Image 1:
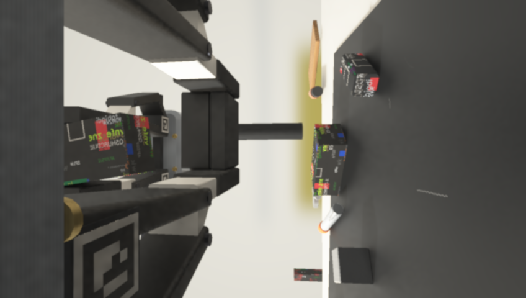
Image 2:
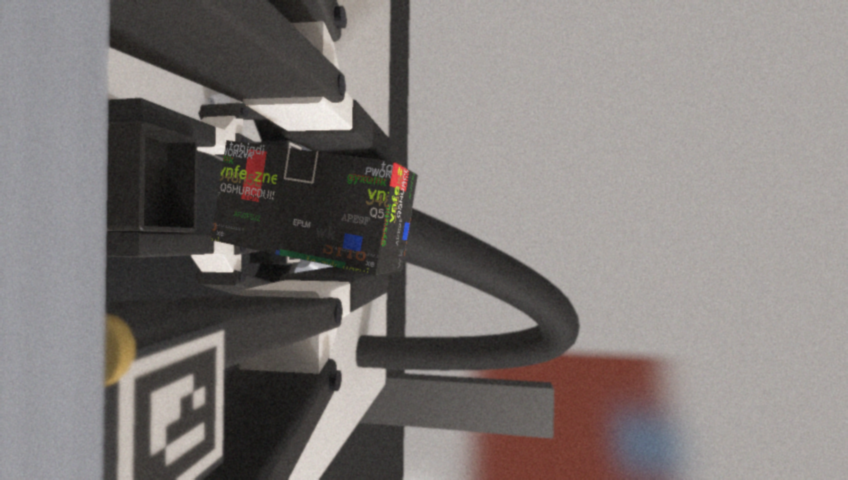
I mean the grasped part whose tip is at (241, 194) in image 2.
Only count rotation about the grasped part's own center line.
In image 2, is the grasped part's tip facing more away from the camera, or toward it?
Away
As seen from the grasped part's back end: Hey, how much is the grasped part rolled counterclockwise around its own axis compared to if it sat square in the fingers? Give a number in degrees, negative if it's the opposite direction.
0
